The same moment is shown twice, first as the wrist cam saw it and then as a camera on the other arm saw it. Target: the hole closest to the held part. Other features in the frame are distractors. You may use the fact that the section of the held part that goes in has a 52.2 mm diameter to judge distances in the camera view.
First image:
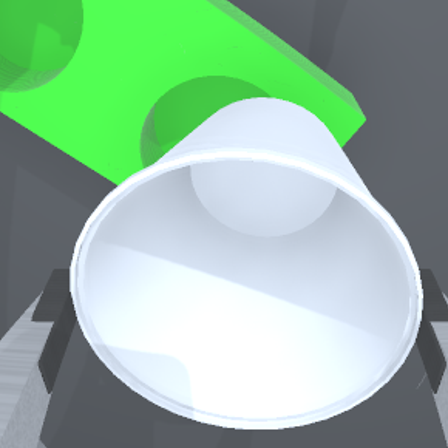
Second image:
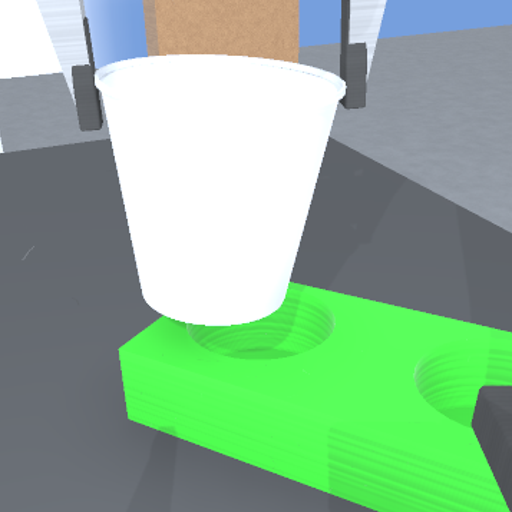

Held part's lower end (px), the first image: [264, 171]
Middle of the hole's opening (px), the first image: [216, 151]
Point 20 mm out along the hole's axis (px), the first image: [212, 175]
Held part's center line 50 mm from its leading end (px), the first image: [251, 255]
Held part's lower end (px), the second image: [213, 290]
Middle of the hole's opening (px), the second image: [260, 319]
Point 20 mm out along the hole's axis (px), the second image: [259, 271]
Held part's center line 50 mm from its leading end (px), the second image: [218, 155]
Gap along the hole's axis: 13 mm
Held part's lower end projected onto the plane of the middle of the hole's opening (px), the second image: [215, 320]
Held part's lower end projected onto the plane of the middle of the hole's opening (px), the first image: [263, 156]

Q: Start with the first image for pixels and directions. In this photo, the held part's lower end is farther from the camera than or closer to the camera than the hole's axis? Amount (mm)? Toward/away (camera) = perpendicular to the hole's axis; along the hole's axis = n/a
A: Farther, 1 mm

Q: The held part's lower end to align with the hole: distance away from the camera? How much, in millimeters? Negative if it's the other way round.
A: -1

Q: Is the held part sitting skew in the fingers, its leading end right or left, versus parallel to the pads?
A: Right

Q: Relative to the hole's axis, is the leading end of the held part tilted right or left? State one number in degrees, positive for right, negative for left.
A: 4

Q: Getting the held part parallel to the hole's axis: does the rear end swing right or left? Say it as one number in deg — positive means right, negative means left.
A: 4

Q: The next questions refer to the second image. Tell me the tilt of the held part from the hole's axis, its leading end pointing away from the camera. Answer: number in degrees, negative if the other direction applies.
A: 0

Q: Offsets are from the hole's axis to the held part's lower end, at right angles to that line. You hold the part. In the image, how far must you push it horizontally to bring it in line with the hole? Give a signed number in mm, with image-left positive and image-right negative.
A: -17 mm
